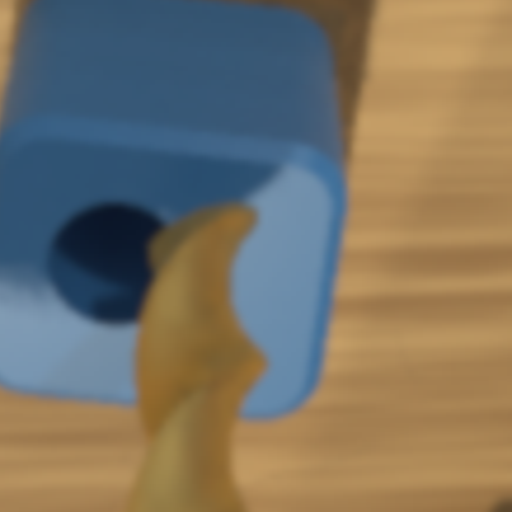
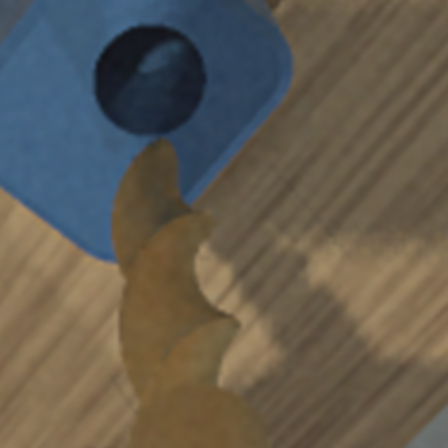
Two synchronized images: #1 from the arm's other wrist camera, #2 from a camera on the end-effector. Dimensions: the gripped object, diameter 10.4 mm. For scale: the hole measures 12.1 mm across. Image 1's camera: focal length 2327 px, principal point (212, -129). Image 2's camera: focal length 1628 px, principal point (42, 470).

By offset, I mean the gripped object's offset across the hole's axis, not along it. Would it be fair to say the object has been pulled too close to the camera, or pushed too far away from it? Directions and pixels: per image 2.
pushed
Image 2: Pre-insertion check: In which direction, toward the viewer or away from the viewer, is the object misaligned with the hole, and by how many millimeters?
Away from the viewer, 10 mm
